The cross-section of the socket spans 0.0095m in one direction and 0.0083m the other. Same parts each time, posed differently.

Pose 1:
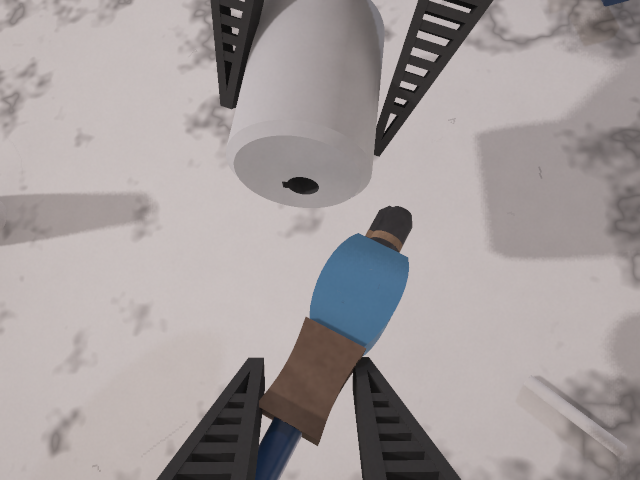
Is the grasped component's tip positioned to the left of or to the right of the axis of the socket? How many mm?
right, 24.5 mm

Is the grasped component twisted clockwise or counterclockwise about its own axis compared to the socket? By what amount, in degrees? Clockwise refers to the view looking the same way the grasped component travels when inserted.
clockwise, 6°

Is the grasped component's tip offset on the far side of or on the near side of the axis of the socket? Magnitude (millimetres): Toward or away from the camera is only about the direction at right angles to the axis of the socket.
near side, 8.9 mm

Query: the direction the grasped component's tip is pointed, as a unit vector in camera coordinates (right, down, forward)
[0.47, -0.80, 0.37]

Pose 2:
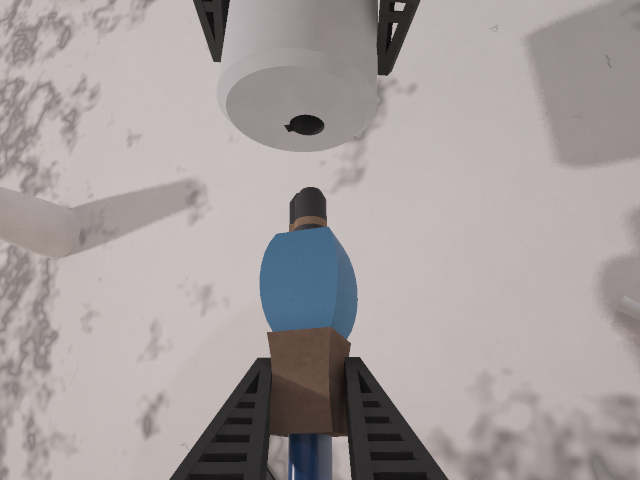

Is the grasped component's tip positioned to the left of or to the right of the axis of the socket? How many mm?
right, 1.9 mm

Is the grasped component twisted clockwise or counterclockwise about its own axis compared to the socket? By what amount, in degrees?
clockwise, 1°

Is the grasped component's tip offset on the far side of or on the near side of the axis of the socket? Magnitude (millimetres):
far side, 4.0 mm

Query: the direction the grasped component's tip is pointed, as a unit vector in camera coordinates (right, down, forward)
[-0.01, -0.92, 0.39]

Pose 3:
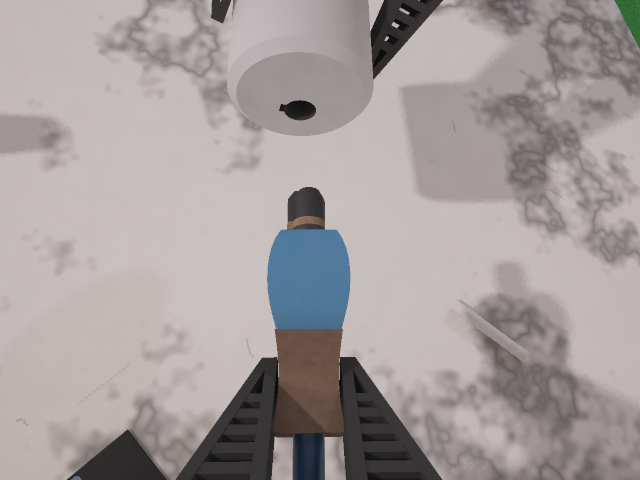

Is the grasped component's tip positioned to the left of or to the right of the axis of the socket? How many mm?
right, 2.2 mm

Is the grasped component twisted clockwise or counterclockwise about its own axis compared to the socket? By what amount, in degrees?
counterclockwise, 13°

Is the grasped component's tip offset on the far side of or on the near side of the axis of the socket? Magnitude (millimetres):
near side, 4.1 mm

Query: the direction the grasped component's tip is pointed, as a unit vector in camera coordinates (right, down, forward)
[-0.01, -0.92, 0.39]
